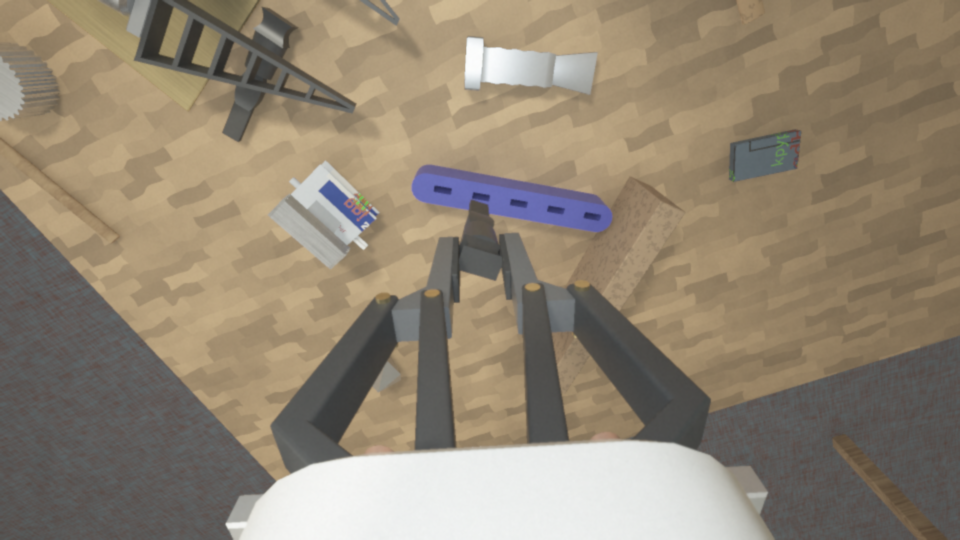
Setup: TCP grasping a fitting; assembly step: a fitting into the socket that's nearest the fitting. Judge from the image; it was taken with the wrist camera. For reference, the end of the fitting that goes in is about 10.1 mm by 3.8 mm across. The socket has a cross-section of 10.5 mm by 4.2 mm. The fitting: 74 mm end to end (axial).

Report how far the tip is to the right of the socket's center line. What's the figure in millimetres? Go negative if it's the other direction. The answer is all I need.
-2
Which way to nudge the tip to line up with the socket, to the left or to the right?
right
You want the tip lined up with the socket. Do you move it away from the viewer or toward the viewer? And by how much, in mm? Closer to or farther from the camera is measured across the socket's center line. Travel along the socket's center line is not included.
away, 4 mm
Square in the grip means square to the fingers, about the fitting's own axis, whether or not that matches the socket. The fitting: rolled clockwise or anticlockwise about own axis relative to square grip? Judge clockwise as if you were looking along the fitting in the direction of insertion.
clockwise
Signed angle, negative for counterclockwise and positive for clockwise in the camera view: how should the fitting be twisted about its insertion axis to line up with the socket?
-8°
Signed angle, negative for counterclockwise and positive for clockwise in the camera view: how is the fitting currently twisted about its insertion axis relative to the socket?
8°
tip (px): [478, 204]
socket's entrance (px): [481, 196]
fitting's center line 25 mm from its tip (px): [479, 220]
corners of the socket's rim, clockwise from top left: [473, 191], [490, 195], [489, 201], [471, 198]
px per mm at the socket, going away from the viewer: 1.6
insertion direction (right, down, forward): [-0.02, -0.45, 0.89]
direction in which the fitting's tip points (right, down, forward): [-0.01, -0.44, 0.90]
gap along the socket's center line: 28 mm
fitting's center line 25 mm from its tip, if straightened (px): [479, 221]
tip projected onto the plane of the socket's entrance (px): [477, 190]
